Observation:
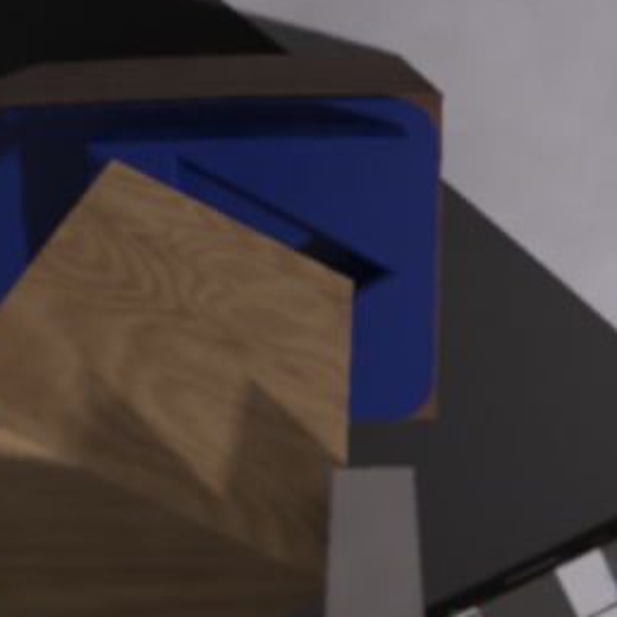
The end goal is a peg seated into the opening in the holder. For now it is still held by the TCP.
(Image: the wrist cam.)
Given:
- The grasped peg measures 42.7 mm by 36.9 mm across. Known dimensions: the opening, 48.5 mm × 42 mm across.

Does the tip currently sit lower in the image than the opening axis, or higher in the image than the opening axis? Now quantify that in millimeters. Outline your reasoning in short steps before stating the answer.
Tip at (199, 284), opening at (249, 275)
Gap along the axis ≈ 46.5 mm
Pushed straight in, it lands at (220, 223)
Its miss has a component of 52.3 px toward the top of the picture
Scale that way ≈ 4.85 px/mm
Offset = 52.3 / 4.85 = 10.8 mm
Final answer: 10.8 mm higher
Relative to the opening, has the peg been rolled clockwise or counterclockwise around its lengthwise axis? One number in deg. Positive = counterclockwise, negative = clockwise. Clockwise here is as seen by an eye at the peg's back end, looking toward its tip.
1
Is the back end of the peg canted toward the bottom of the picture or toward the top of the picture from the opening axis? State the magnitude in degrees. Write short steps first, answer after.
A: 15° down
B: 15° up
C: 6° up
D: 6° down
Tip at (199, 284)
50 mm back along its center line: (146, 429)
If it were straight, that would be at (163, 392)
The difference has a component of 37.5 px toward the bottom of the picture
At about 7.7 px/mm, that's 37.5 / 7.7 = 4.9 mm
Its back end leans asin(4.9 / 50) = 6° that way, so its tip points toward the top of the picture
Final answer: D
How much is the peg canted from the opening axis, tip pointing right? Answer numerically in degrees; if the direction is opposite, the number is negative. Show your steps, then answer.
Tip at (199, 284)
50 mm back along its center line: (146, 429)
If it were straight, that would be at (163, 392)
The difference has a component of 20.2 px left
At about 8.11 px/mm, that's 20.2 / 8.11 = 2.5 mm
Its back end leans asin(2.5 / 50) = 3° that way, so its tip points right
Final answer: 3
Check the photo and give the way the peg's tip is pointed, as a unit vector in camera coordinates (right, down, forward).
[-0.02, -0.48, 0.88]
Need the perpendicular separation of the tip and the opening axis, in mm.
12.1
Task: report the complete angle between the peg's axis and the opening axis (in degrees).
6
